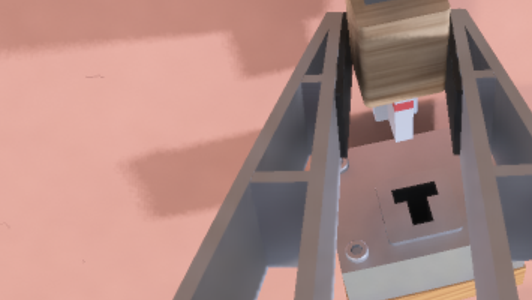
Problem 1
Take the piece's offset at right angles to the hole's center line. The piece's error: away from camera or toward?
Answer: Away from the camera.
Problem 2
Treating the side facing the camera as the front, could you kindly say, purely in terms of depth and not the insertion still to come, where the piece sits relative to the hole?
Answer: Behind it
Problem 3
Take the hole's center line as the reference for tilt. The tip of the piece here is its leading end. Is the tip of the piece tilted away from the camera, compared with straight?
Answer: Yes
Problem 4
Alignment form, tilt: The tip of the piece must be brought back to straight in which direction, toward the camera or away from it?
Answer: The tip must be brought back 2° toward the camera.
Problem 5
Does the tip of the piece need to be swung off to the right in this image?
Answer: Yes.
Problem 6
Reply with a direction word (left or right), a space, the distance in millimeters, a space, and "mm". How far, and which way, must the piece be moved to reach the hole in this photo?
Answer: right 3.8 mm
